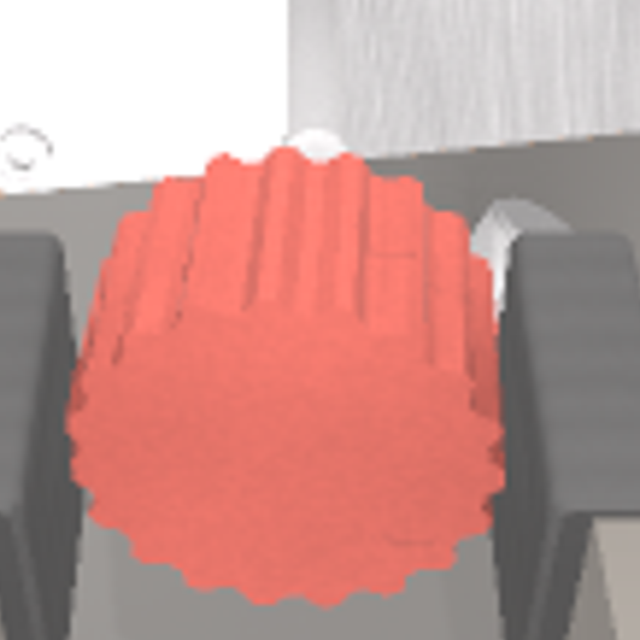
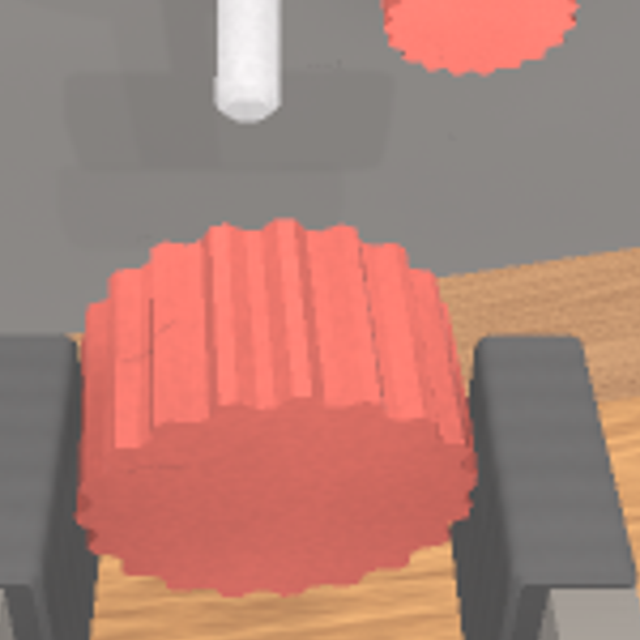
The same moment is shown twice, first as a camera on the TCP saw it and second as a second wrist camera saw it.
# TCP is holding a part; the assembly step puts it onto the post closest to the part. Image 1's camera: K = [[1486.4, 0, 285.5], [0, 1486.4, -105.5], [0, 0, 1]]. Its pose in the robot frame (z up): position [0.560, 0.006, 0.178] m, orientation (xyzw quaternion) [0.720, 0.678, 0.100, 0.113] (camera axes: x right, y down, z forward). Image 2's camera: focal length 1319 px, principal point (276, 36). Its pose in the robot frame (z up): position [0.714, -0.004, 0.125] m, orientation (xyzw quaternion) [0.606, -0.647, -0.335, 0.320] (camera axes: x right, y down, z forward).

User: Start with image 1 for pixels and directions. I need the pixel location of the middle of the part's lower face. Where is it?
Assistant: (297, 301)

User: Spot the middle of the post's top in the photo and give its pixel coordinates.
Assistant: (315, 163)

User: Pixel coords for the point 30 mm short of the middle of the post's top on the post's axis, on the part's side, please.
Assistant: (320, 383)

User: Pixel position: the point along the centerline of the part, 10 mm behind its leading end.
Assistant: (287, 414)

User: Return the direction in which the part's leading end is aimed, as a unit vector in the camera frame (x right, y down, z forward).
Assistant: [0.07, -0.49, 0.87]

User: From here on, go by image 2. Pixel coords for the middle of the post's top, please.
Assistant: (247, 110)

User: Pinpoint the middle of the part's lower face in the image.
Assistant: (266, 335)

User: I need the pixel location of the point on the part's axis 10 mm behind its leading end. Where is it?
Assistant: (275, 455)

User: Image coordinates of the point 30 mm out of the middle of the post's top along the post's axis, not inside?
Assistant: (246, 465)

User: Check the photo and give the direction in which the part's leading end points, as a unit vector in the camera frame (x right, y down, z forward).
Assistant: [-0.07, -0.68, 0.73]

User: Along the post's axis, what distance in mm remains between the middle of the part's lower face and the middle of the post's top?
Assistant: 20.2 mm

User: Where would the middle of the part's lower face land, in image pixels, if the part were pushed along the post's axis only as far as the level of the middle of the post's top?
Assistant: (265, 109)

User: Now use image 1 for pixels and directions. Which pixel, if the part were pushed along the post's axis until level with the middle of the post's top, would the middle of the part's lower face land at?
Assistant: (297, 166)

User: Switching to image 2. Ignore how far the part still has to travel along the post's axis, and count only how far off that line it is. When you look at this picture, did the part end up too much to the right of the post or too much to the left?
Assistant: right

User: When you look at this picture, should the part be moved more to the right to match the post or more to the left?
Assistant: left

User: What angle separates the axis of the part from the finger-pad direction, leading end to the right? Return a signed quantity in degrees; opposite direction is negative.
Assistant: -4

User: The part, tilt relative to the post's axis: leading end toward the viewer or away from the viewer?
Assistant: away

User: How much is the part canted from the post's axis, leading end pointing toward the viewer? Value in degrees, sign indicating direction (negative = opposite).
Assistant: -12

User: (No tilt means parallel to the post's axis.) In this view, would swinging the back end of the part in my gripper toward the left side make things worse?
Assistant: No
